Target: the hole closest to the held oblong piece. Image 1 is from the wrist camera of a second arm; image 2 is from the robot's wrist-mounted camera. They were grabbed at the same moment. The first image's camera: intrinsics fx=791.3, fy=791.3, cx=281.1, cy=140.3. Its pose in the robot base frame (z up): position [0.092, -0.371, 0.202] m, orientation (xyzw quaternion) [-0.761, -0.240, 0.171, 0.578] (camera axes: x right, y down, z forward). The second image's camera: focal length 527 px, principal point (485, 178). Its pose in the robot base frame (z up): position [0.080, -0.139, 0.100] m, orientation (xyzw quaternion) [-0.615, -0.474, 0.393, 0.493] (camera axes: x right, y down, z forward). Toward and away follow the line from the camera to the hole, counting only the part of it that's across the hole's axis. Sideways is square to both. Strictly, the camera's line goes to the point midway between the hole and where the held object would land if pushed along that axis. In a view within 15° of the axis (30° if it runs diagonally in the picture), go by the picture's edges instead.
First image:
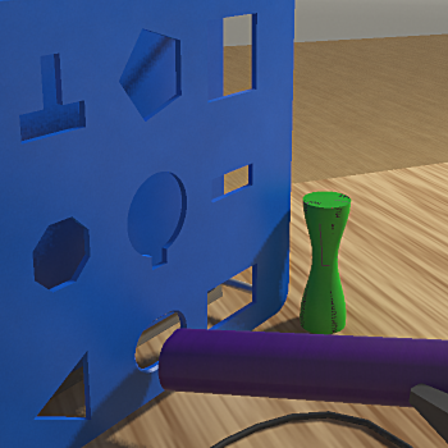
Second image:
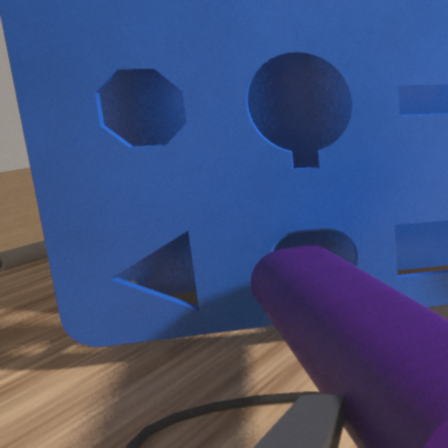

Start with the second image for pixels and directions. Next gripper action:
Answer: Swing the held oblong piece's tail end 15 degrees left and 12 degrees farther from the camera, pivoting on its tip. Shift the held oblong piece 0.46 cm right and 0.30 cm closer to the camera. Then slide it straight in.
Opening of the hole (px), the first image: (161, 341)
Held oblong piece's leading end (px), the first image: (173, 358)
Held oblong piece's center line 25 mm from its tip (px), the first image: (232, 362)
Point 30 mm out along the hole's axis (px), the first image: (219, 364)
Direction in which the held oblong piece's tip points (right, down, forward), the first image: [-0.96, 0.03, 0.29]
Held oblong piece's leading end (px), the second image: (296, 276)
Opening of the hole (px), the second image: (314, 259)
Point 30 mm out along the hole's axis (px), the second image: (307, 293)
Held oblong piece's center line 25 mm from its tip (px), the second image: (315, 293)
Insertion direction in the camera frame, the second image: [-0.24, -0.20, 0.95]
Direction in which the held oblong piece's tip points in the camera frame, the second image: [-0.53, -0.04, 0.85]
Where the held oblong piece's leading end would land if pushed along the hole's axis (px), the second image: (299, 265)
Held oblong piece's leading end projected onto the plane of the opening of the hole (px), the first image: (153, 350)
